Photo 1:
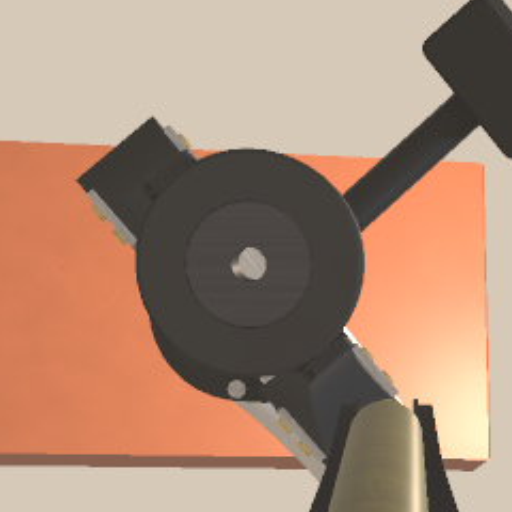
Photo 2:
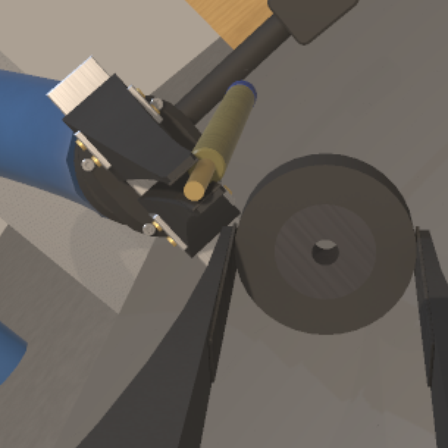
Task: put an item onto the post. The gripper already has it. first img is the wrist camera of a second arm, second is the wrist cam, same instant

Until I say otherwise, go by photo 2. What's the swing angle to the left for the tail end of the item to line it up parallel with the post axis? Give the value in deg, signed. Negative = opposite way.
0
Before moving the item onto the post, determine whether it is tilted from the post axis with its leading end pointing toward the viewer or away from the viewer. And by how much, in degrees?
0 degrees
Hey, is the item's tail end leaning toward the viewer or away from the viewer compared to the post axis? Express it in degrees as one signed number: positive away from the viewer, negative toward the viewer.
0
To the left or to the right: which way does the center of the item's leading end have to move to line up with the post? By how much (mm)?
Left, 33.4 mm
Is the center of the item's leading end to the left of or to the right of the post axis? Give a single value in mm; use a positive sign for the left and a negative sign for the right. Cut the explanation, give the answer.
-33.4
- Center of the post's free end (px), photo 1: [387, 414]
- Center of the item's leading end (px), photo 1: [248, 264]
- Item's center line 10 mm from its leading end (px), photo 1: [254, 262]
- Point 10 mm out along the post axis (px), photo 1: [388, 406]
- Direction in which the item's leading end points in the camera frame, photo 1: [0.00, 0.14, -0.99]
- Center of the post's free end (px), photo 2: [193, 191]
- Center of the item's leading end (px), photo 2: [326, 236]
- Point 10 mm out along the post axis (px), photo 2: [187, 203]
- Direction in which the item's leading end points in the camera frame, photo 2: [0.01, -0.33, 0.94]
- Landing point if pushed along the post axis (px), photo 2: [327, 206]
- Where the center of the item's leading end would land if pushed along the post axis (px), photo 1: [233, 269]
